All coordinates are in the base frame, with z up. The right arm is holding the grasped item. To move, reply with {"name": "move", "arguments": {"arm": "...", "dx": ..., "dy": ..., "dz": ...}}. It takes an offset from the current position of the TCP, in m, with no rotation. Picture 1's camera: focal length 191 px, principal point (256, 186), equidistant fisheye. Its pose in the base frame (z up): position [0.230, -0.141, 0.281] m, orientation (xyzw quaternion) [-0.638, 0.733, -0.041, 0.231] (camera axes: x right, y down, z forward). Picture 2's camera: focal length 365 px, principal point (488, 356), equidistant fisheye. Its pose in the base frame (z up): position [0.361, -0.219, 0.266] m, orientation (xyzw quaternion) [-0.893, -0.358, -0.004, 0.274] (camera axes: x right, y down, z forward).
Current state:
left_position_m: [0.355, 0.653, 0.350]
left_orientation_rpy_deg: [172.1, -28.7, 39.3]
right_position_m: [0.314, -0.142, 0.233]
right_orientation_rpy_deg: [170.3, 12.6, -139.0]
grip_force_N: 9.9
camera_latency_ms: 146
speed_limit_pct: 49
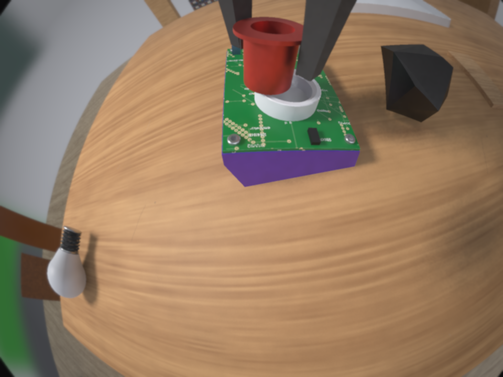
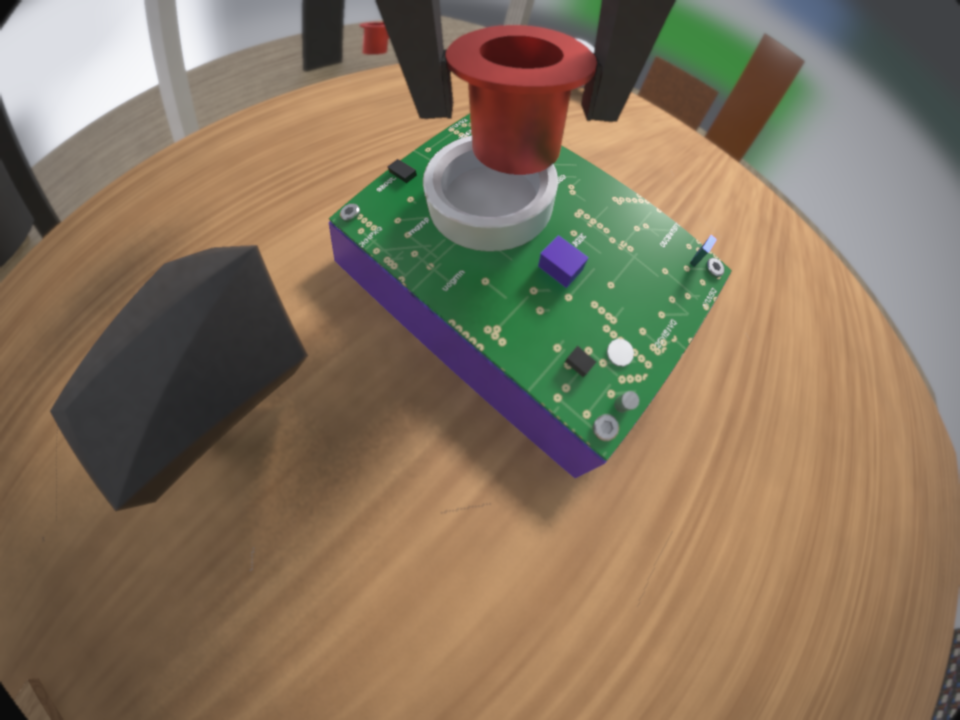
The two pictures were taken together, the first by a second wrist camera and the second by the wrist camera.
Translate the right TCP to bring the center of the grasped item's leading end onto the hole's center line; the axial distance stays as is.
{"name": "move", "arguments": {"arm": "right", "dx": 0.001, "dy": -0.011, "dz": -0.004}}
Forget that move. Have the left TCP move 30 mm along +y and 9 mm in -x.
{"name": "move", "arguments": {"arm": "left", "dx": -0.009, "dy": 0.030, "dz": 0.000}}
